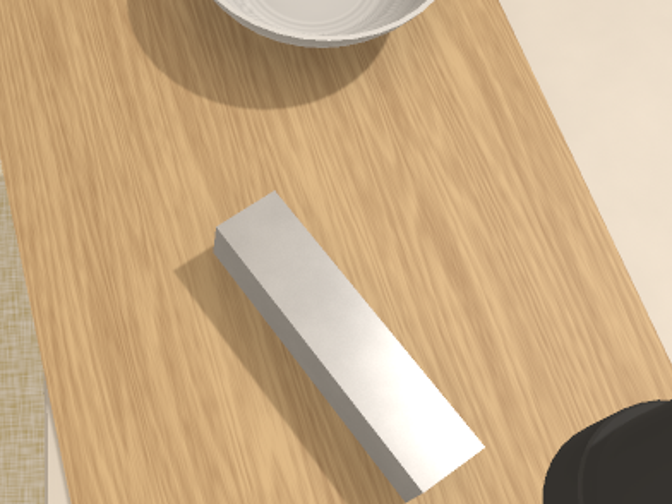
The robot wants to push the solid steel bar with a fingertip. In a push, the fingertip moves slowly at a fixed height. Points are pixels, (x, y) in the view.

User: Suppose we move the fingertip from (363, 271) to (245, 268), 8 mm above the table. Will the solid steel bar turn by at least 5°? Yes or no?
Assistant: Yes
